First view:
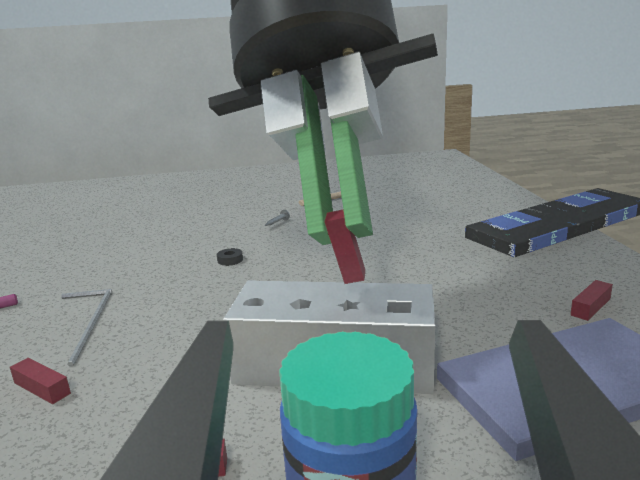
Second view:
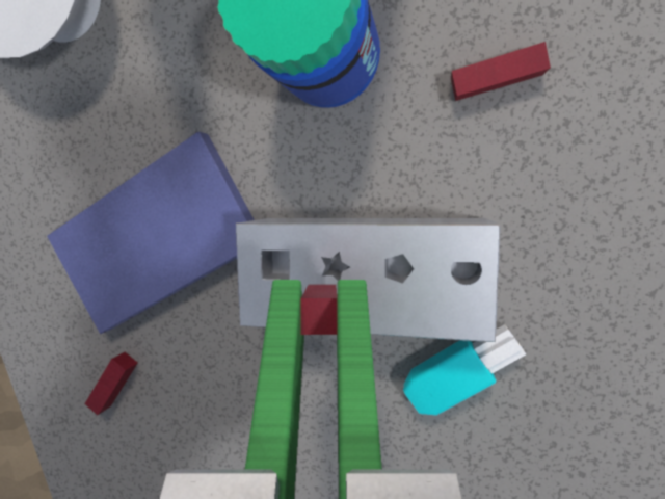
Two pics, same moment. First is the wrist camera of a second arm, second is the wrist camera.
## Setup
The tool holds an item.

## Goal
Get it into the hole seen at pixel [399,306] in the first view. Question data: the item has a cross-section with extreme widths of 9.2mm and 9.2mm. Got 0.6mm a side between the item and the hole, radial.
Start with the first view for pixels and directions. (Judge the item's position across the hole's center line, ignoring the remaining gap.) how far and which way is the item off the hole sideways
19.3 mm left
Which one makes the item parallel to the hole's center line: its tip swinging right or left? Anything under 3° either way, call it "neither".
left
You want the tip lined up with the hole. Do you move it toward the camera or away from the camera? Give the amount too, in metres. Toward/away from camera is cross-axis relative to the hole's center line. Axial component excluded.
toward, 0.0102 m
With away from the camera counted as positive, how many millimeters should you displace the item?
-10.2 mm
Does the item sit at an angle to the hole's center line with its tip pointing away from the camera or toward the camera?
away
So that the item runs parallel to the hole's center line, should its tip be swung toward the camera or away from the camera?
toward
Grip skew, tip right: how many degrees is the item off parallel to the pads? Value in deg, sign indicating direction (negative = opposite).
0
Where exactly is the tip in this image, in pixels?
(355, 277)
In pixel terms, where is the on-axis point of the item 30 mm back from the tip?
(337, 218)
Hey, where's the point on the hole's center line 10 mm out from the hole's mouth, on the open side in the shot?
(399, 286)
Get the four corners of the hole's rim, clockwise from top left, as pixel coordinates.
(387, 300), (411, 301), (411, 312), (386, 312)
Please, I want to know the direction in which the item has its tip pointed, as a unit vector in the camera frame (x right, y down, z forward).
[0.29, 0.86, 0.42]
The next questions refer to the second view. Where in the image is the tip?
(322, 298)
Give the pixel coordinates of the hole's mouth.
(275, 265)
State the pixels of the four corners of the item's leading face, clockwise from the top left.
(308, 284), (336, 284), (336, 312), (308, 312)
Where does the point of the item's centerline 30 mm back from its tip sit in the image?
(319, 315)
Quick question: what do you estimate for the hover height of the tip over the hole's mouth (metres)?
0.0098 m
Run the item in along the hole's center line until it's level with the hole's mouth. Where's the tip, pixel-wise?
(328, 291)
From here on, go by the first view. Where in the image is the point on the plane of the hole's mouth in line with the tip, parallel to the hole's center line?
(355, 296)
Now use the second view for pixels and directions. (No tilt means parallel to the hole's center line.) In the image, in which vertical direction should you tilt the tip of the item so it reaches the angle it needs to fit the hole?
Up
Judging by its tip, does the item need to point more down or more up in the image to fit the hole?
up
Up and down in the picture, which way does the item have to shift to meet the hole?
Up
